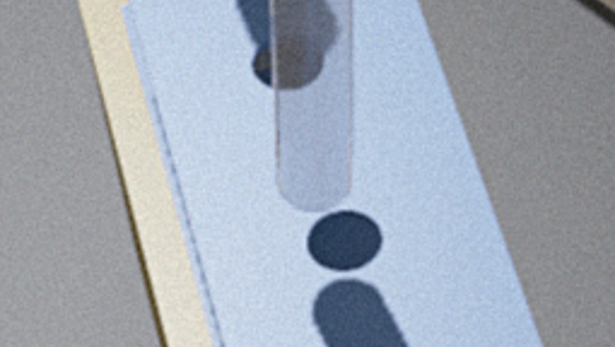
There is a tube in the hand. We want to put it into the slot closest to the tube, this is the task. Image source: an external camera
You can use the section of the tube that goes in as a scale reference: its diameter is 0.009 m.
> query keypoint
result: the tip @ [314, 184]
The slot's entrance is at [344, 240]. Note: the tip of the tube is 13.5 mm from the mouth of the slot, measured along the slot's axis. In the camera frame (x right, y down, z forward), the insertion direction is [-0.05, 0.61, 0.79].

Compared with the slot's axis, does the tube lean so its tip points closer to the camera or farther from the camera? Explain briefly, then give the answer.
If it were straight, the tube would be seen about 37° from end-on
It's seen about 34° from end-on
Its upper end leans 37 - 34 = 3° closer to the camera, so its tip points farther from the camera
So: Farther

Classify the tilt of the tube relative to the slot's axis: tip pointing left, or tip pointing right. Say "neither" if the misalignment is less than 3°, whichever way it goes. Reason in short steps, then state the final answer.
Tip at [314, 184]
30 mm back along its center line: [312, 31]
If it were straight, that would be at [294, 24]
The difference has a component of 17.3 px right
At about 9.14 px/mm, that's 17.3 / 9.14 = 1.9 mm
Its upper end leans asin(1.9 / 30) = 4° that way, so its tip points left
So: Left

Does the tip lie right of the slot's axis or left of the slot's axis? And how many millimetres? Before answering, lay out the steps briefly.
Tip at [314, 184], slot at [344, 240]
Gap along the axis ≈ 13.5 mm
Pushed straight in, it lands at [322, 248]
Its miss has a component of 22.6 px left
Scale that way ≈ 8.13 px/mm
Offset = 22.6 / 8.13 = 2.8 mm
So: 2.8 mm left
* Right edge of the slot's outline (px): [382, 235]
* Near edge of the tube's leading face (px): [317, 212]
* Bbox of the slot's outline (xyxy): [306, 209, 382, 272]
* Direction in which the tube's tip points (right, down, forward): [-0.12, 0.58, 0.80]
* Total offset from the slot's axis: 2.9 mm
